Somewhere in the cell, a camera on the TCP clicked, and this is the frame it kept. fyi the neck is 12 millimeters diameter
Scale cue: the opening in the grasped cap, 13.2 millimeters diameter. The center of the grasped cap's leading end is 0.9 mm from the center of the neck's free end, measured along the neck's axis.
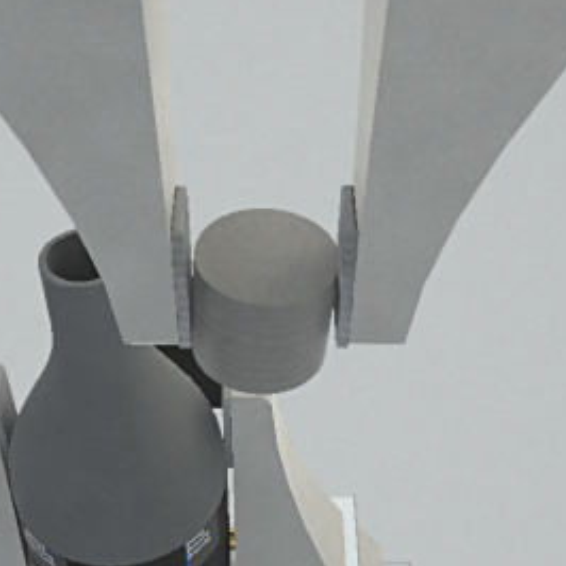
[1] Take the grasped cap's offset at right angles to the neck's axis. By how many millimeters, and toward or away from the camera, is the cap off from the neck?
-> 19.7 mm toward the camera.
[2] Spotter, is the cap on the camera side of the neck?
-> Yes
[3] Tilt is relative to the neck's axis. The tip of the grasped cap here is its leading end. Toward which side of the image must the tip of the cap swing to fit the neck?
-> Right
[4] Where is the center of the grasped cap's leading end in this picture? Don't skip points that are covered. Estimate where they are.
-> (258, 345)
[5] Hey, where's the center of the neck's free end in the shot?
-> (83, 256)
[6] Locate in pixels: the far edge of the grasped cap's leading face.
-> (250, 298)
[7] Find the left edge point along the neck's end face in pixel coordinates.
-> (37, 260)
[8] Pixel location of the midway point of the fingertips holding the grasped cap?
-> (263, 325)
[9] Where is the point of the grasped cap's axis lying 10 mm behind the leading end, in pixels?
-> (264, 283)
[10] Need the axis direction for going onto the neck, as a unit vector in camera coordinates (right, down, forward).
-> [0.02, 0.68, 0.73]
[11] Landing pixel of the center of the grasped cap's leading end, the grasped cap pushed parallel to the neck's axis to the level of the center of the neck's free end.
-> (258, 350)
